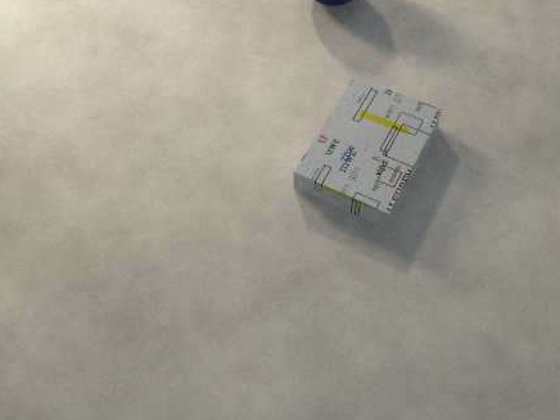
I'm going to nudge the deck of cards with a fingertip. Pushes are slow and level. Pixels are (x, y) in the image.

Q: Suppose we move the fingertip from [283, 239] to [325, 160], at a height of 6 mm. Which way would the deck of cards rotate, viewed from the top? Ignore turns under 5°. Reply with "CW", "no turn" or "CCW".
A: CW
